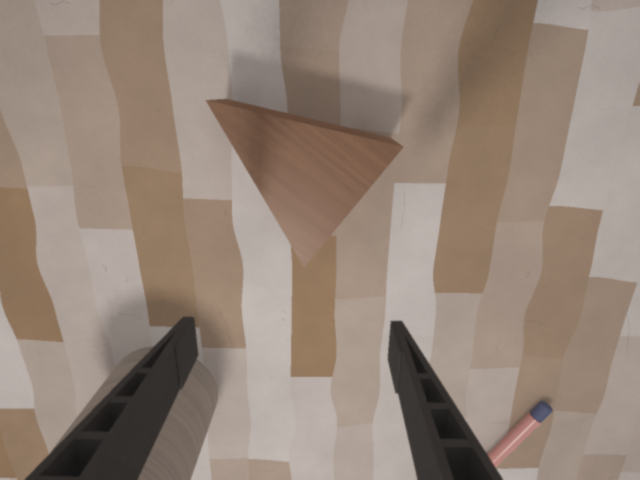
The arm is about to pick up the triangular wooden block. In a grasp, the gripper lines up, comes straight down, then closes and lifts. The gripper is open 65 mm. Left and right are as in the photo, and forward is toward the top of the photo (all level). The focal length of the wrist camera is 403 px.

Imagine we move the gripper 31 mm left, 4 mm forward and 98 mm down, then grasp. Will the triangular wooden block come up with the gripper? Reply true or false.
false
